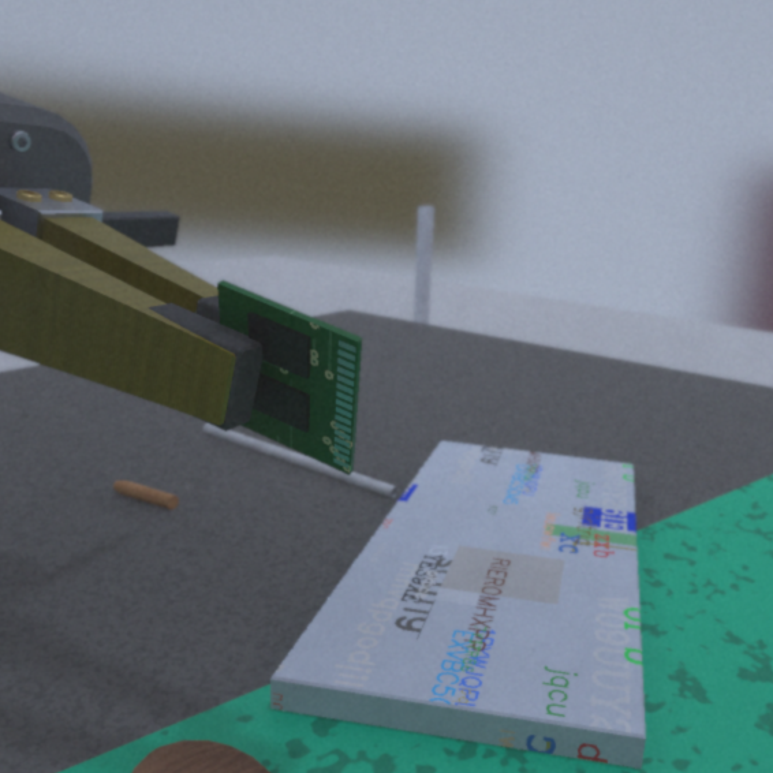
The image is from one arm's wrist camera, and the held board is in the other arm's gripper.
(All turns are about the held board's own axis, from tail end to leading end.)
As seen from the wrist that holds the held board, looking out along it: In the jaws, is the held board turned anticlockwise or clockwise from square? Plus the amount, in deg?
clockwise, 19°

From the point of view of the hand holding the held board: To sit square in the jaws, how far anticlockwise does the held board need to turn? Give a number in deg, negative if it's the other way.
19
